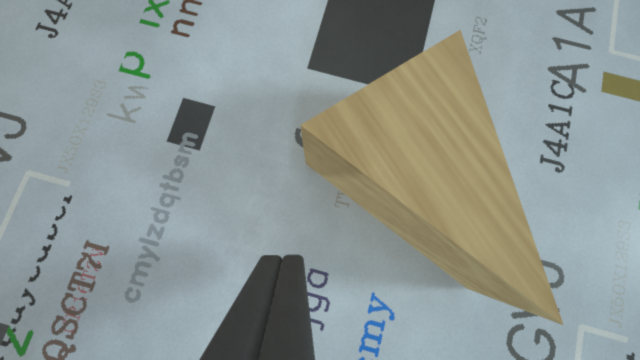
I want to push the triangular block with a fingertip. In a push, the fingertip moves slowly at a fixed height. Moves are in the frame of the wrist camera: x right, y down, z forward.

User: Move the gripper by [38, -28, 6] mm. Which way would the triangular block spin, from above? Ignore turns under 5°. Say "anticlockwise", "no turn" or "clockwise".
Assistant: no turn

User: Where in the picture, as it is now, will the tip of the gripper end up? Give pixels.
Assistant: [399, 180]

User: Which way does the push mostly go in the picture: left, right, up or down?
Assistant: right
